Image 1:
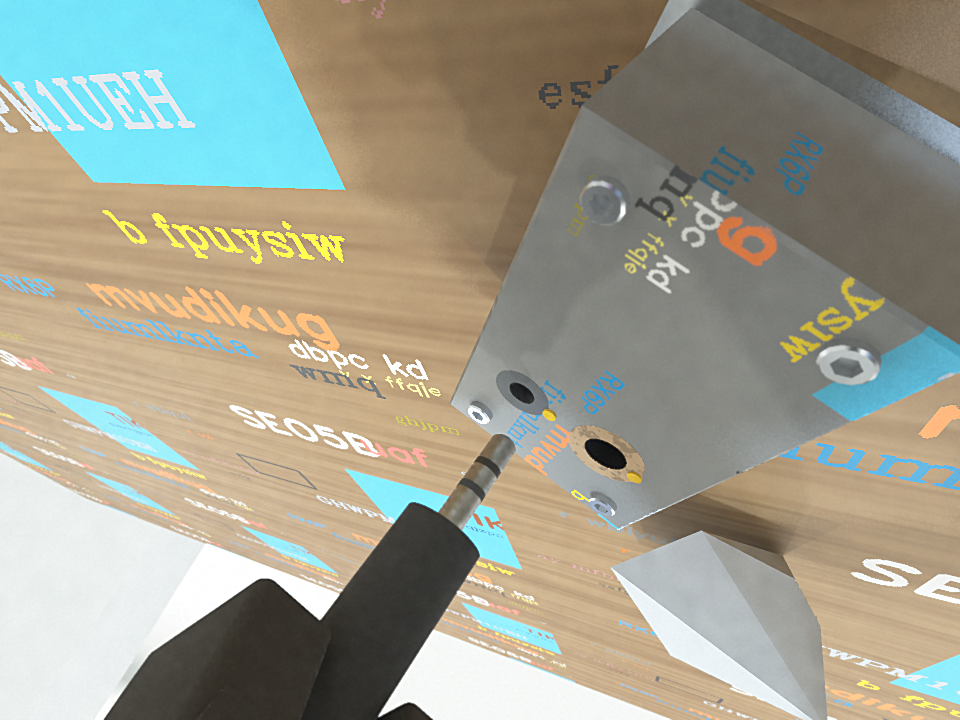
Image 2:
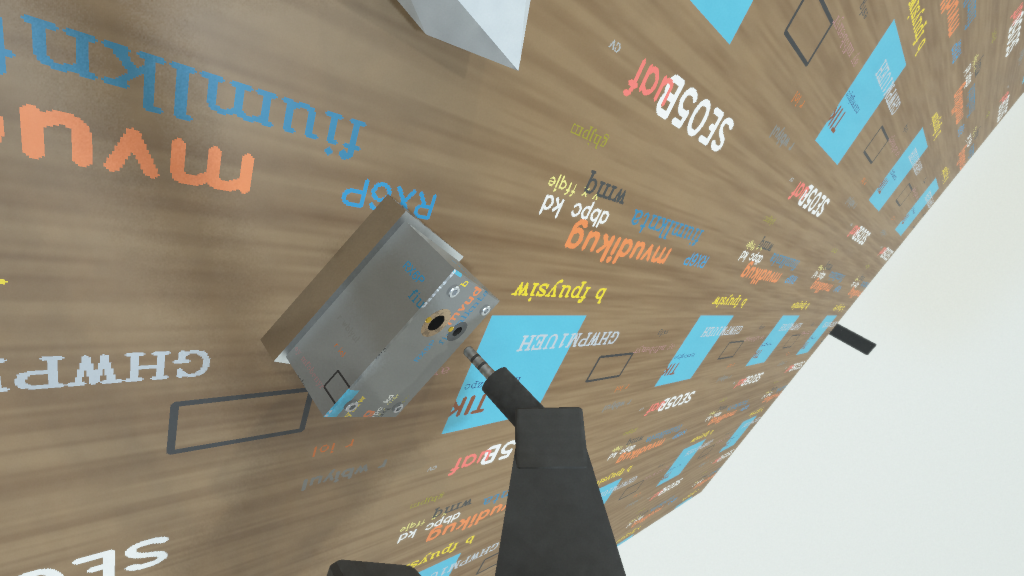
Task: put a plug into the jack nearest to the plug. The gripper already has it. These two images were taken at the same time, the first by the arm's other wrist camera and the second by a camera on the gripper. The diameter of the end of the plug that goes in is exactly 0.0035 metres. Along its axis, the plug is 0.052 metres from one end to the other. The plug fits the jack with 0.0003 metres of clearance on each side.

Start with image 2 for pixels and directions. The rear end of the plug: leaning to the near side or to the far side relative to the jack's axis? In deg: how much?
Near side, 0.6°

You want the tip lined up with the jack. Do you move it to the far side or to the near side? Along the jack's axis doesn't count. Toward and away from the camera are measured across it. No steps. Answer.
Far side
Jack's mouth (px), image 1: (521, 393)
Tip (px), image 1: (506, 440)
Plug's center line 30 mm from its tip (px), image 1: (349, 665)
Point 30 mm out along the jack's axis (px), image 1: (381, 581)
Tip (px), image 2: (466, 349)
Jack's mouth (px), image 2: (457, 331)
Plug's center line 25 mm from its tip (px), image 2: (518, 405)
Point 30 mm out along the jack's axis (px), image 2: (516, 395)
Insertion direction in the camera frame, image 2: [-0.66, -0.61, 0.43]
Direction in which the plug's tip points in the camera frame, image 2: [-0.66, -0.61, 0.44]
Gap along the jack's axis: 7.9 mm
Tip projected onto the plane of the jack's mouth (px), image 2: (451, 333)
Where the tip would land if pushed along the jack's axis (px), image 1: (536, 398)

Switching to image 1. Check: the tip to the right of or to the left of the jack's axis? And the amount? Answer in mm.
Right, 2.0 mm

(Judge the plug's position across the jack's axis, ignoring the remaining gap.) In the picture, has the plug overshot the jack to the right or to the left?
It has overshot to the right.
